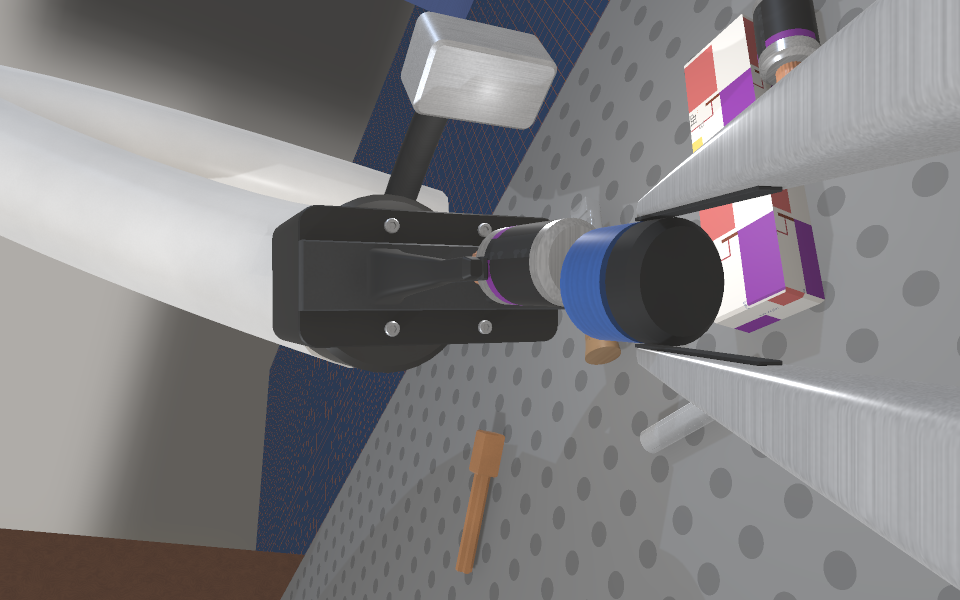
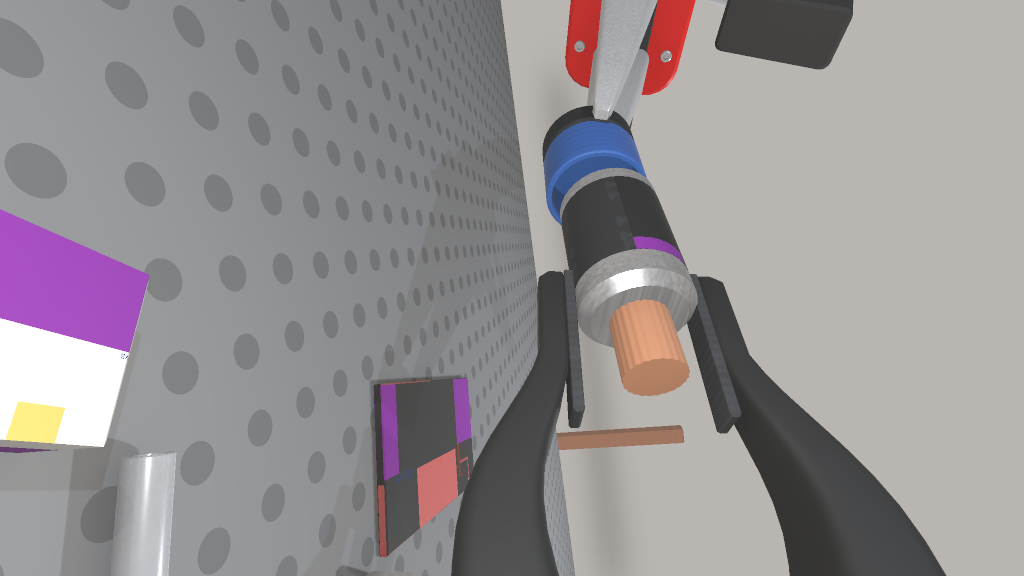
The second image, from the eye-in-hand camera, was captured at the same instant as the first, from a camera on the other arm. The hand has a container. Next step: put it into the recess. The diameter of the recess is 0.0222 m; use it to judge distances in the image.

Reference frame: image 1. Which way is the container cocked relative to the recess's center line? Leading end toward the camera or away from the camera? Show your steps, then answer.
Leading end at (578, 262)
30 mm back along its center line: (512, 265)
If it were straight, that would be at (515, 267)
The difference has a component of 3.0 px toward the camera
At about 3.21 px/mm, that's 3.0 / 3.21 = 0.9 mm
Its tail end leans asin(0.9 / 30) = 2° that way, so its leading end points away from the camera
Answer: Away
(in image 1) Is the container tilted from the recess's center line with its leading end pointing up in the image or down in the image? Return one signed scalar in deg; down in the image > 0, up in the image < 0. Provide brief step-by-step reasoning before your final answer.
Leading end at (578, 262)
30 mm back along its center line: (512, 265)
If it were straight, that would be at (515, 267)
The difference has a component of 1.6 px up in the image
At about 3.69 px/mm, that's 1.6 / 3.69 = 0.4 mm
Its tail end leans asin(0.4 / 30) = 1° that way, so its leading end points down in the image
Answer: 1
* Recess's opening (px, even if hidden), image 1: (606, 284)
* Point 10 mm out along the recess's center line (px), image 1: (580, 284)
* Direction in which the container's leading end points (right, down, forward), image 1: [0.48, 0.01, -0.88]
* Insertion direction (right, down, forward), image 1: [0.45, 0.00, -0.89]
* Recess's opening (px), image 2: (596, 196)
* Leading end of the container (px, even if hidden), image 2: (606, 204)
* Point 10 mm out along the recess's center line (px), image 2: (602, 221)
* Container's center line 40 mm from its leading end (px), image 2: (647, 348)
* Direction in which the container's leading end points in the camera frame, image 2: [-0.03, -0.72, 0.70]
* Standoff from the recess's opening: 10.5 mm
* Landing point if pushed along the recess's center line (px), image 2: (600, 177)
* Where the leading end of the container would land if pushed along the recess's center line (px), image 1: (606, 259)
